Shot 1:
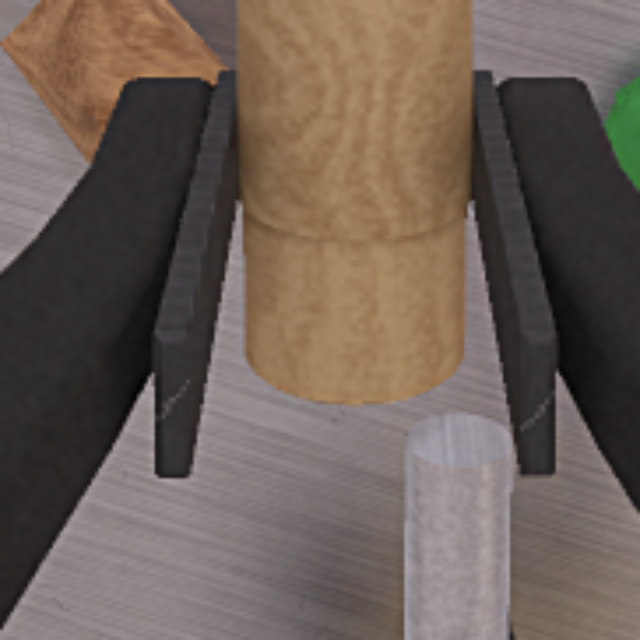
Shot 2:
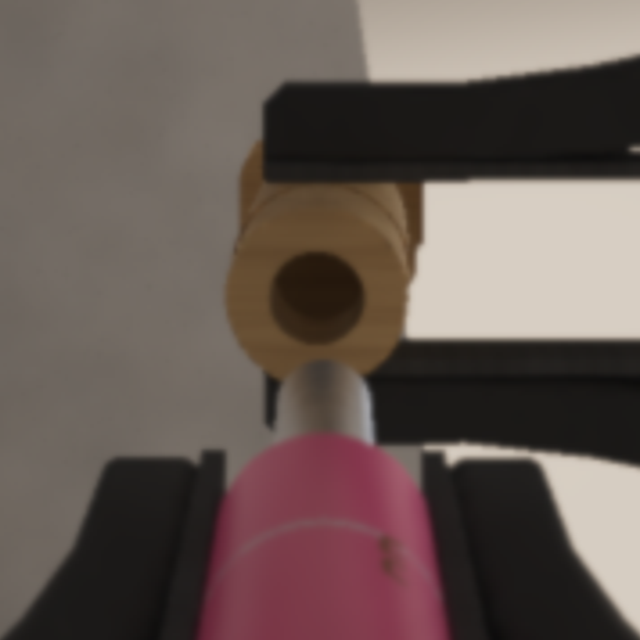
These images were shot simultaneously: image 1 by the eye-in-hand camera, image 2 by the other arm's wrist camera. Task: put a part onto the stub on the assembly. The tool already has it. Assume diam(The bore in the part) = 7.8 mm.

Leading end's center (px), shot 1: (354,350)
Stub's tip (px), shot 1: (458,439)
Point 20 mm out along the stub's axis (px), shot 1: (461,161)
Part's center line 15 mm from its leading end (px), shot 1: (355,143)
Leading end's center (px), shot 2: (316,298)
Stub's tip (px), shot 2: (323,404)
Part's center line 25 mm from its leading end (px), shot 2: (325,242)
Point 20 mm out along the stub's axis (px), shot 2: (323,344)
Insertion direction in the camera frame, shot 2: [0.00, 0.17, -0.99]
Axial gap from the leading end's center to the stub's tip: 6.2 mm
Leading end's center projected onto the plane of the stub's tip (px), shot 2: (316,315)
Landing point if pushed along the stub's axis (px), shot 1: (354,435)

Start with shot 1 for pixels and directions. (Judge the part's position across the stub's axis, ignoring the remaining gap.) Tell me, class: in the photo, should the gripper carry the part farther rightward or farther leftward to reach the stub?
It should carry it farther rightward.

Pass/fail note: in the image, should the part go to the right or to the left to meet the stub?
To the right

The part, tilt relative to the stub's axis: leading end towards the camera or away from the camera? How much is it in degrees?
1.7 degrees away

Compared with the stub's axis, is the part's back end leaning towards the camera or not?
Yes

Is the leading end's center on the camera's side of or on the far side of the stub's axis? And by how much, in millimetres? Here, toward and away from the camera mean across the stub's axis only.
0.3 mm to the far side

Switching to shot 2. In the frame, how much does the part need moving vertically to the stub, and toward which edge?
7.1 mm, toward the bottom edge
